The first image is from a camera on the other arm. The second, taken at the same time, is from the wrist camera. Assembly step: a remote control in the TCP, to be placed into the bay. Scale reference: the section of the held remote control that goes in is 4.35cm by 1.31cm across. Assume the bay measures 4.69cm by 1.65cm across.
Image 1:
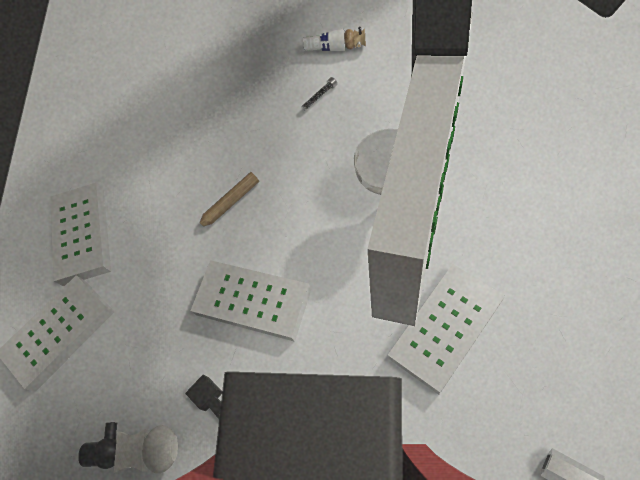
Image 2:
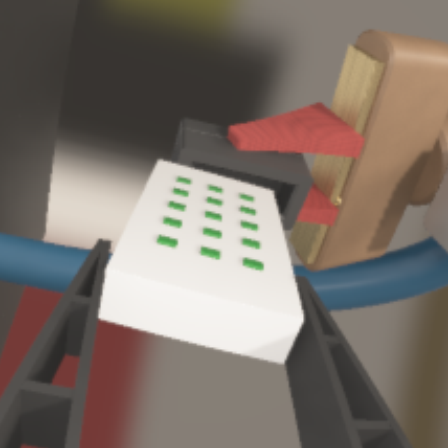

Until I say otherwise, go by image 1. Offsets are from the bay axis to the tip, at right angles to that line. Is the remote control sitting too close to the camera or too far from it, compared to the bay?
Too far
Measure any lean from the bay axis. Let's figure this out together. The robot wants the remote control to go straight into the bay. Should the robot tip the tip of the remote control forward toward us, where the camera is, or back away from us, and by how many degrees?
Back away from us, 7 degrees.
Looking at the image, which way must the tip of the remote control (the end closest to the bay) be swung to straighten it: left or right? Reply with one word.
right
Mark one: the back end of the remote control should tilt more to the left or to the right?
left
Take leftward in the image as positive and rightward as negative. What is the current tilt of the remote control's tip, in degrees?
12°
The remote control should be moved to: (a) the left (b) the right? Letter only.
a
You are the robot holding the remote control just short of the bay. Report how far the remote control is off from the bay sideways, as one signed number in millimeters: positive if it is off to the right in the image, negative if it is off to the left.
+15 mm
